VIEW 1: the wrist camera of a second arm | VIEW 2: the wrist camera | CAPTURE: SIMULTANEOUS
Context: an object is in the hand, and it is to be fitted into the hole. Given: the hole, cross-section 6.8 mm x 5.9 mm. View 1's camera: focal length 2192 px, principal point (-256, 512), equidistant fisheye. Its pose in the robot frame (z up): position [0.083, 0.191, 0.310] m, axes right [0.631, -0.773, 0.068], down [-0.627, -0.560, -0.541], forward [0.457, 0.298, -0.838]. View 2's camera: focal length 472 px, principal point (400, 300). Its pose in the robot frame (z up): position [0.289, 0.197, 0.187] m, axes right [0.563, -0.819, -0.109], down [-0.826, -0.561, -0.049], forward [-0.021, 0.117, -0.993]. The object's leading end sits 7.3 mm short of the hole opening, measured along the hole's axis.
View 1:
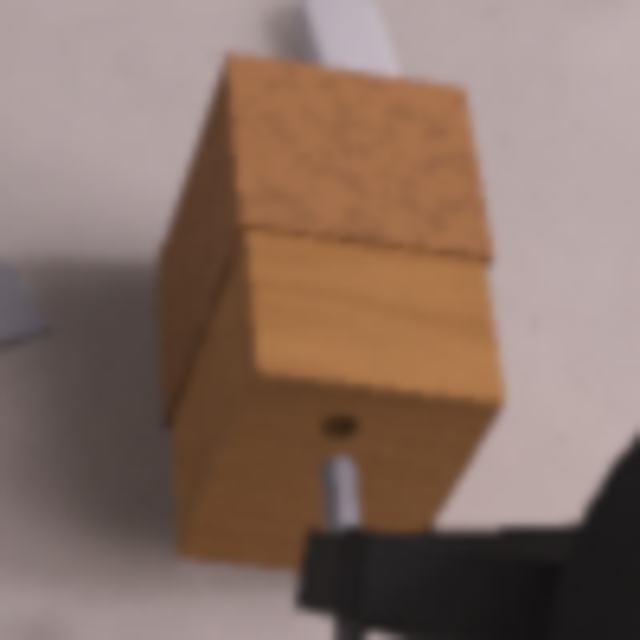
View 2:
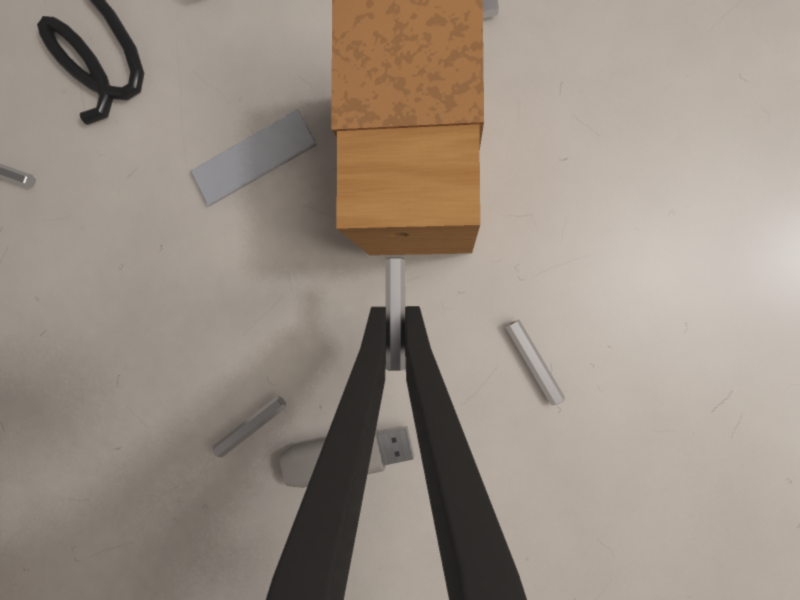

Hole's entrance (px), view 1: (338, 428)
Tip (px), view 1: (337, 465)
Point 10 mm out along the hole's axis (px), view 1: (343, 481)
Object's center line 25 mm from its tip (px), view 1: (348, 603)
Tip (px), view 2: (395, 258)
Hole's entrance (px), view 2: (398, 234)
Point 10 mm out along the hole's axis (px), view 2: (398, 267)
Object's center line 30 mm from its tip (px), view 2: (395, 356)
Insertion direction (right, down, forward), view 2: [0.00, -1.00, 0.05]
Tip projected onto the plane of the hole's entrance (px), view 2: (395, 234)
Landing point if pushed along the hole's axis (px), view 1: (333, 427)
